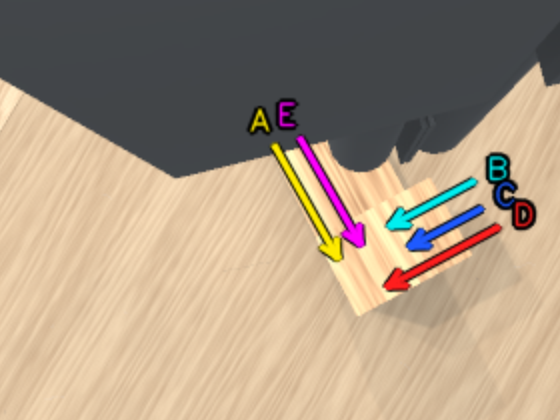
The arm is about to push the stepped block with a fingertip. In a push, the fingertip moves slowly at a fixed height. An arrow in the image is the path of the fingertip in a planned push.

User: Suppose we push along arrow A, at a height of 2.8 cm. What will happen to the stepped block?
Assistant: It slides, and turns counterclockwise by about 15° (seen from above).
